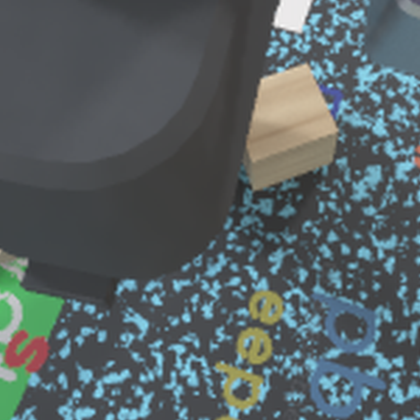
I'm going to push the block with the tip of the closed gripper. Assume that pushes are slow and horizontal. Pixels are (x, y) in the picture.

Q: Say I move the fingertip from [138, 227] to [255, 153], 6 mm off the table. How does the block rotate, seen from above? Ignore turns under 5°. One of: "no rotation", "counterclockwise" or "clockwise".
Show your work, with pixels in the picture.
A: In the picture, it goes mostly right.
The center of mass is at [280, 128]. Projected to the push's height, it's at [280, 138].
The push's line passes through the center of mass.
Pushing right, through the center of mass, slides it with almost no turn.
Answer: no rotation
